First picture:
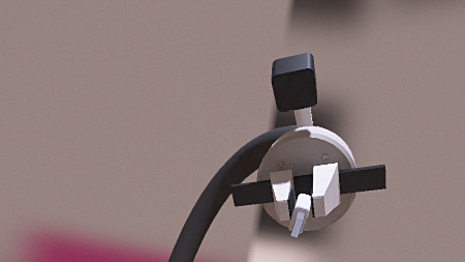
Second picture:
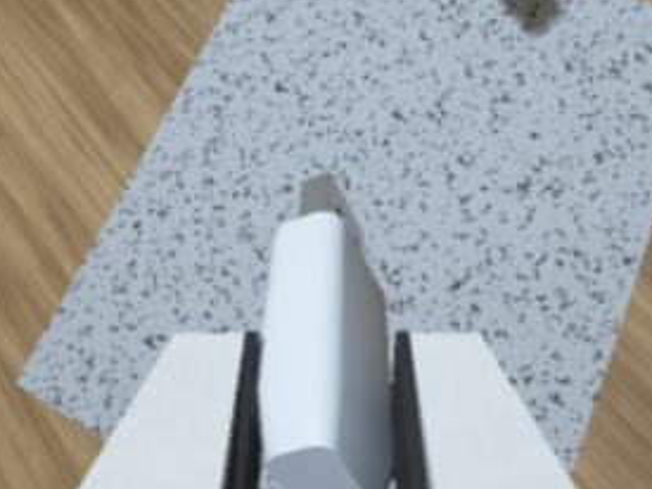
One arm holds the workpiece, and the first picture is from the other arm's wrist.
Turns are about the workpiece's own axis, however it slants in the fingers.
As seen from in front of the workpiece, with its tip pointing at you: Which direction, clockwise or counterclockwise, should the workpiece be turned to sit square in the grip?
counterclockwise
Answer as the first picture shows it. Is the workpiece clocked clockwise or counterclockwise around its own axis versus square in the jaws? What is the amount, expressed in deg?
clockwise, 24.2°
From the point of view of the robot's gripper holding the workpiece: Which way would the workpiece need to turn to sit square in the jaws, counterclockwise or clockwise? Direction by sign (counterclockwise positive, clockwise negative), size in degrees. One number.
-24.2
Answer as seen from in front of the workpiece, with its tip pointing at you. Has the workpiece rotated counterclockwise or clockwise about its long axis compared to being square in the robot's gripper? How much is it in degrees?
clockwise, 24.2°
